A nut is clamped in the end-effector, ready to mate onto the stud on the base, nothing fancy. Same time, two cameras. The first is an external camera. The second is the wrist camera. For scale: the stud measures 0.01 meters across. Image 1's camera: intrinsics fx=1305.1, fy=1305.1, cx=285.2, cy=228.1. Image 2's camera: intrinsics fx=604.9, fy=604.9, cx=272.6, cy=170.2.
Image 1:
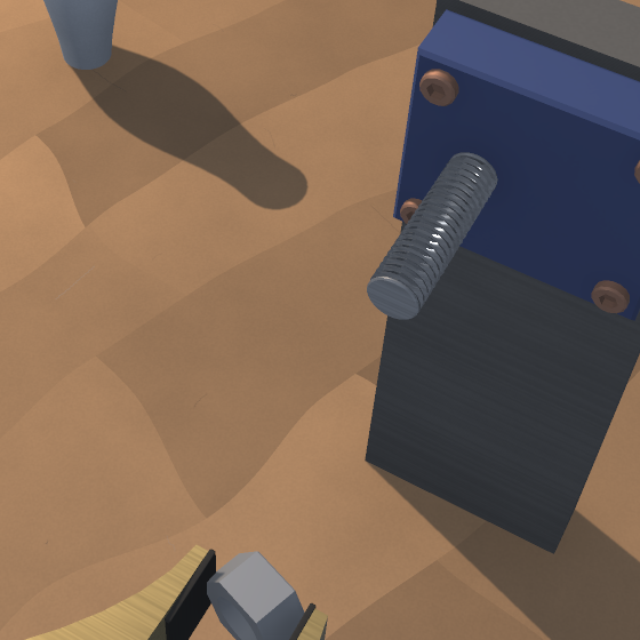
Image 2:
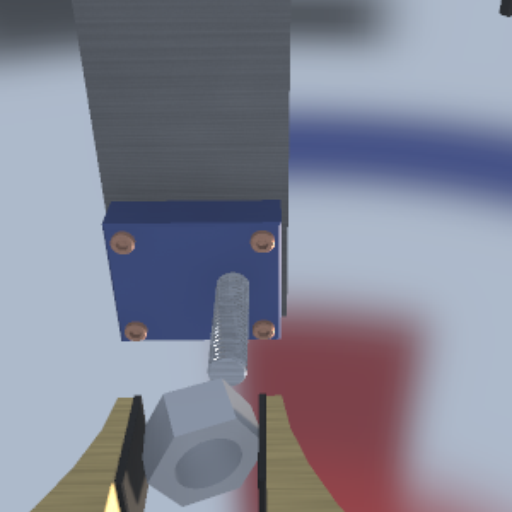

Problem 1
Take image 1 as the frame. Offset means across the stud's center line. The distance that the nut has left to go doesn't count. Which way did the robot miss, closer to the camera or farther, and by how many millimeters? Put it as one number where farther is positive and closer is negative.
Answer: +32.7 mm
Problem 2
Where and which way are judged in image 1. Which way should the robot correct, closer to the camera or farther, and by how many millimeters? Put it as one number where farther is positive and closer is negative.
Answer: -32.7 mm
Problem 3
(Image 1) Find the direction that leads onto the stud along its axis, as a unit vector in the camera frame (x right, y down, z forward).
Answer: [0.49, -0.65, 0.58]
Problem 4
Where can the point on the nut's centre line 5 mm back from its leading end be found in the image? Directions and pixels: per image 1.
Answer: (253, 609)
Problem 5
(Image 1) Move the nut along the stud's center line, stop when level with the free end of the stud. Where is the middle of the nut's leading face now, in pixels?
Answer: (382, 414)
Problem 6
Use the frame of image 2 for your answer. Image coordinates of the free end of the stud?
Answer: (227, 373)
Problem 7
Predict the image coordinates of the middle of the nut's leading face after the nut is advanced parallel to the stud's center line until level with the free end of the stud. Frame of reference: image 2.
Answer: (213, 264)
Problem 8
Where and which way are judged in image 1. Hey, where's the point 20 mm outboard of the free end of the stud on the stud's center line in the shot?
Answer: (336, 386)
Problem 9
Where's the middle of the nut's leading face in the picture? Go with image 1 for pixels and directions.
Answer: (276, 590)
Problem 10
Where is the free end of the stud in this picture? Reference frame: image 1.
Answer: (391, 300)
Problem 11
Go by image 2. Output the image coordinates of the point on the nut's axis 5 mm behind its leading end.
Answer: (203, 444)
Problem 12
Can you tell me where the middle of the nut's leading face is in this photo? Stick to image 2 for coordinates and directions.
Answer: (195, 419)
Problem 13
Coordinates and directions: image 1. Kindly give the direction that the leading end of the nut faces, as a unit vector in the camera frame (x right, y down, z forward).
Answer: [0.75, -0.50, 0.44]
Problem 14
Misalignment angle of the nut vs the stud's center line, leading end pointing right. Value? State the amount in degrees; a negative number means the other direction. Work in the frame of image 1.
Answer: 18
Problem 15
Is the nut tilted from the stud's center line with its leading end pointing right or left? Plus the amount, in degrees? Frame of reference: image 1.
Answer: Right, 18°
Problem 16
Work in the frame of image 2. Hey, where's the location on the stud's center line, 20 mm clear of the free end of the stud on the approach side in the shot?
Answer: (222, 445)
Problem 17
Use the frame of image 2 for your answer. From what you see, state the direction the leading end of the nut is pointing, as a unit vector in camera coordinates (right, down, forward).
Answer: [-0.34, -0.44, 0.83]
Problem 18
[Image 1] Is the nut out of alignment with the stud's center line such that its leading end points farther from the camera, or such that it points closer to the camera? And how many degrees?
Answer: Closer, 5°
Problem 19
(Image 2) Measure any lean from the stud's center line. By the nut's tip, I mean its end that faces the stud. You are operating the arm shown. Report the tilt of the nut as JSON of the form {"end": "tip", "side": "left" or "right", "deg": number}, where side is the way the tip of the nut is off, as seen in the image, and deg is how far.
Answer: {"end": "tip", "side": "left", "deg": 19}
